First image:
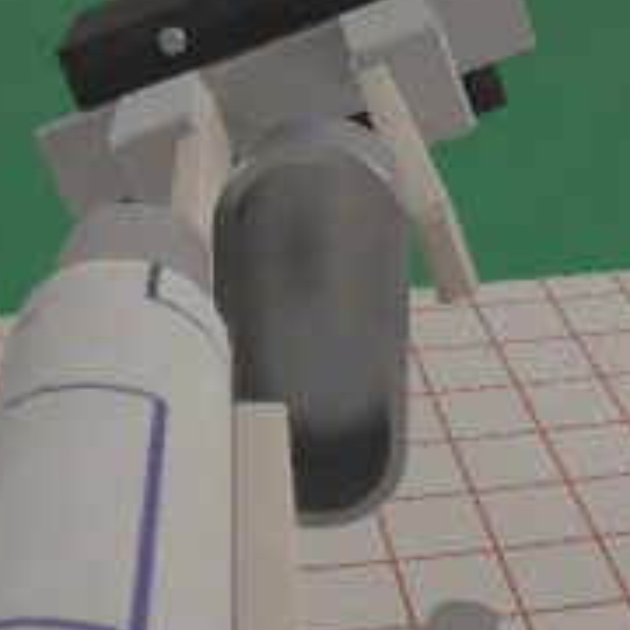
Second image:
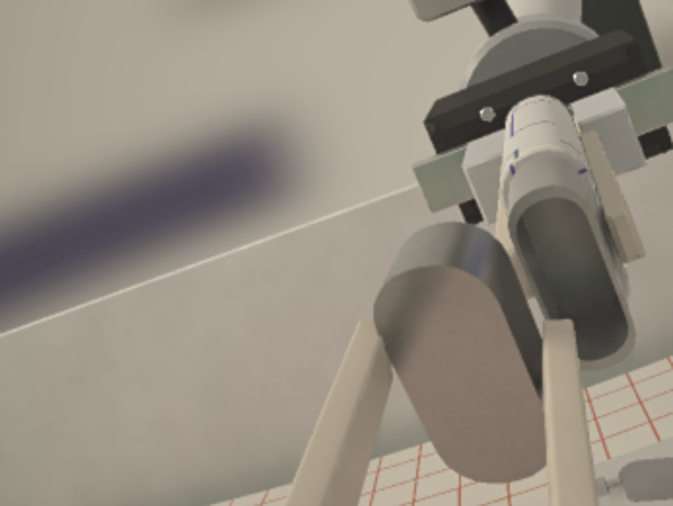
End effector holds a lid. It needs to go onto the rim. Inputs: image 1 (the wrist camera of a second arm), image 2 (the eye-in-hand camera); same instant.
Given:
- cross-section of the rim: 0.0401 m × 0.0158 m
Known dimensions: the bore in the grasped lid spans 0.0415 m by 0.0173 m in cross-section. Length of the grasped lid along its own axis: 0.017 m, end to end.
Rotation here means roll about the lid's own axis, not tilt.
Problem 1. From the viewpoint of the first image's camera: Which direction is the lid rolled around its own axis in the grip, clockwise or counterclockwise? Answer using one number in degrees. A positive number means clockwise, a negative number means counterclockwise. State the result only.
19
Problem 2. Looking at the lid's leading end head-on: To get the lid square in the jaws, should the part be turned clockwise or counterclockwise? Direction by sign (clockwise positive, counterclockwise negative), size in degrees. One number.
-19
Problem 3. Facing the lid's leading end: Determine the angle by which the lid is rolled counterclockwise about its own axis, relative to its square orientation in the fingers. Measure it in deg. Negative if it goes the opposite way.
-19
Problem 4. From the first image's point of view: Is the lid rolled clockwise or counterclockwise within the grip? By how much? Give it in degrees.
19° clockwise
